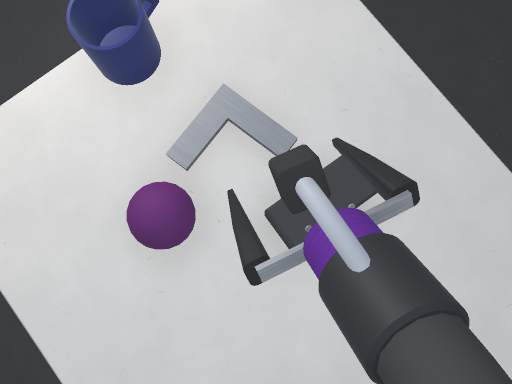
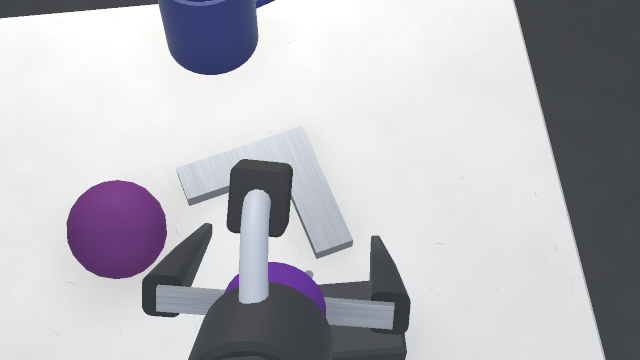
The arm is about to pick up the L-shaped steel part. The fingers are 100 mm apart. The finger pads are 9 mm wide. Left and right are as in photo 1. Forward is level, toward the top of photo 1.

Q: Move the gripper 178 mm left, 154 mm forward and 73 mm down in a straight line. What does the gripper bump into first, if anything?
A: Nothing
